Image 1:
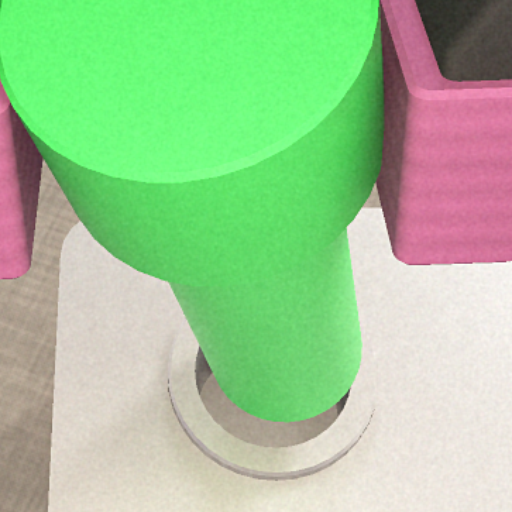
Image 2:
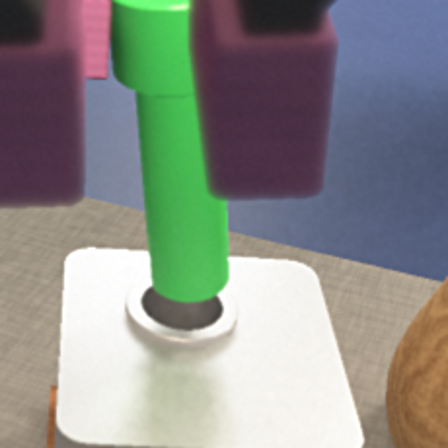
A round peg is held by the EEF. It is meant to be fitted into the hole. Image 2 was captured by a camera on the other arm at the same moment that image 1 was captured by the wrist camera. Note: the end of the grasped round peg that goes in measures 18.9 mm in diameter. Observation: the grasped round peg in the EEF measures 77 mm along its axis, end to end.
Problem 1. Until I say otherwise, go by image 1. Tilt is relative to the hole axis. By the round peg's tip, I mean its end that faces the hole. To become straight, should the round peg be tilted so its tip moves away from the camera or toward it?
It should be tilted so its tip moves toward the camera.
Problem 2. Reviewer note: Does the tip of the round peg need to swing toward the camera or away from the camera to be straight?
The tip needs to swing 3.5° toward the camera.
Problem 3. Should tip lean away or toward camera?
toward
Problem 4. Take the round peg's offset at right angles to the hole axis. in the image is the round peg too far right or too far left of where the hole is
too far right
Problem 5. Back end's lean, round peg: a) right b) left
b
